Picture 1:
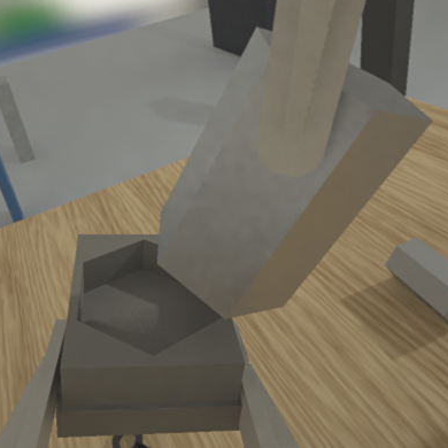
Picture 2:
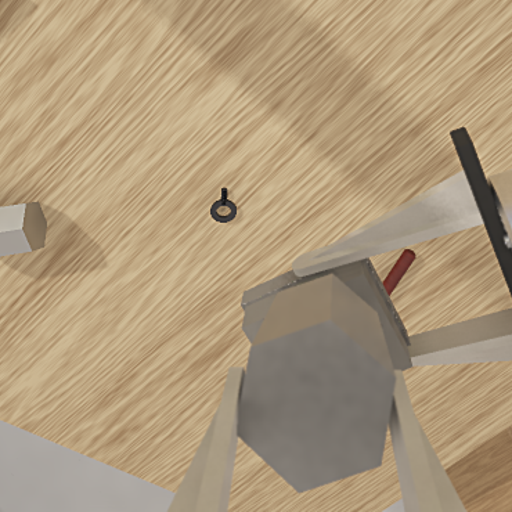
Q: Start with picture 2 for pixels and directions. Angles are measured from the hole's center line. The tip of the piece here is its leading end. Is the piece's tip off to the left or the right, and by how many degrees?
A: The right, 2°

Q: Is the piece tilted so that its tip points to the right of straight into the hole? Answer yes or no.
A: yes

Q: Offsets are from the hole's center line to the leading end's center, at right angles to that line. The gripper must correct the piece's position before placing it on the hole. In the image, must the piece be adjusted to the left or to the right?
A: To the right

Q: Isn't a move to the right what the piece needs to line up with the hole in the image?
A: Yes

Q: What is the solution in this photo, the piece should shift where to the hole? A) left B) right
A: B

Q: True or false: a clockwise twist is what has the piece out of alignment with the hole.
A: True

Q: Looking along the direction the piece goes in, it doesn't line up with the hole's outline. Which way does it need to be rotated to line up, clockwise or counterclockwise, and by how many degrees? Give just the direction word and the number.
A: counterclockwise 7

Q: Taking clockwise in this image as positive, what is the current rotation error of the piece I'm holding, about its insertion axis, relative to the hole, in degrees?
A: +7°

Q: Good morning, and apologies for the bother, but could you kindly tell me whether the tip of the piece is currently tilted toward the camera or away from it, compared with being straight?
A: Away

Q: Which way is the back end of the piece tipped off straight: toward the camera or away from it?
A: The back end is tipped toward the camera.

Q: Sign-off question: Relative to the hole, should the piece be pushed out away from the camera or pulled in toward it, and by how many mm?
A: Out away from the camera, 19 mm

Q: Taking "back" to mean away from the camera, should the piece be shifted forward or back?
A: back

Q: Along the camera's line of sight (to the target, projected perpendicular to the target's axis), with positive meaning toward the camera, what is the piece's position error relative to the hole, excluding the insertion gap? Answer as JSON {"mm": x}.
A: {"mm": 19}
